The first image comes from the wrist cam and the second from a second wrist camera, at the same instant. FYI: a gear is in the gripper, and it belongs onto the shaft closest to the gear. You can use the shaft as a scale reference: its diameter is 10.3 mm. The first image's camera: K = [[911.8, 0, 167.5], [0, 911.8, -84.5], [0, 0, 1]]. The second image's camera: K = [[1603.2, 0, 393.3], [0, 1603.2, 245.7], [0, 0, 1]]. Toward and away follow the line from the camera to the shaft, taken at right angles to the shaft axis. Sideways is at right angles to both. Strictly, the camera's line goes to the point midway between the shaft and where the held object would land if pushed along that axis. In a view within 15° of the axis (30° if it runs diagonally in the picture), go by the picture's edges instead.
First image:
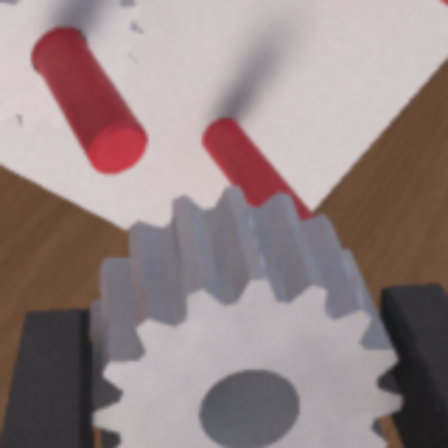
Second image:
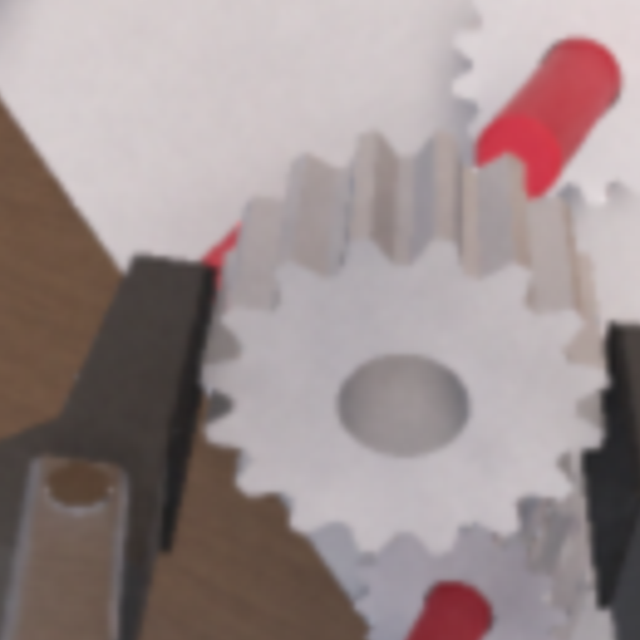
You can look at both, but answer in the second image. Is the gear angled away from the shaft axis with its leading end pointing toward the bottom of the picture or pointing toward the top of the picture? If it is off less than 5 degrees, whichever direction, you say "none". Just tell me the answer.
Up

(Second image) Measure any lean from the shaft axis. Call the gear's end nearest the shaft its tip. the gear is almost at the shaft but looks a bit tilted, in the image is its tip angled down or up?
its tip is angled up.

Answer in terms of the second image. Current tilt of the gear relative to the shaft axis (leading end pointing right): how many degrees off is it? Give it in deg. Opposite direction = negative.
-17

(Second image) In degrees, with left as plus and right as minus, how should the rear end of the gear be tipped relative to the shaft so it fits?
+17°

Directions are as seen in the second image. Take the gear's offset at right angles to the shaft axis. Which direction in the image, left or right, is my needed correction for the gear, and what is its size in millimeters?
Right, 1.2 mm

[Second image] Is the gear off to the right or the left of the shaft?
It's off to the left.
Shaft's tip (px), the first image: (120, 151)
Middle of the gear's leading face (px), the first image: (226, 302)
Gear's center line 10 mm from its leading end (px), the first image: (238, 361)
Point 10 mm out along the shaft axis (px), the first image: (144, 190)
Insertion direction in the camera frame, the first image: [-0.41, -0.38, 0.83]
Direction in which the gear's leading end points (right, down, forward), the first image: [-0.09, -0.29, 0.95]
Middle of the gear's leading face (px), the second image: (407, 289)
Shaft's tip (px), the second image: (515, 161)
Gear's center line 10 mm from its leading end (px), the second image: (405, 354)
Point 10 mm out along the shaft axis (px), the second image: (491, 192)
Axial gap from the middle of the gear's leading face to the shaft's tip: 34.7 mm
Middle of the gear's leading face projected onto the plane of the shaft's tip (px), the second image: (505, 165)
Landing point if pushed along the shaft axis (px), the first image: (127, 145)

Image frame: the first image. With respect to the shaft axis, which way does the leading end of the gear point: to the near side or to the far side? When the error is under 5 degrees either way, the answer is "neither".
Far side
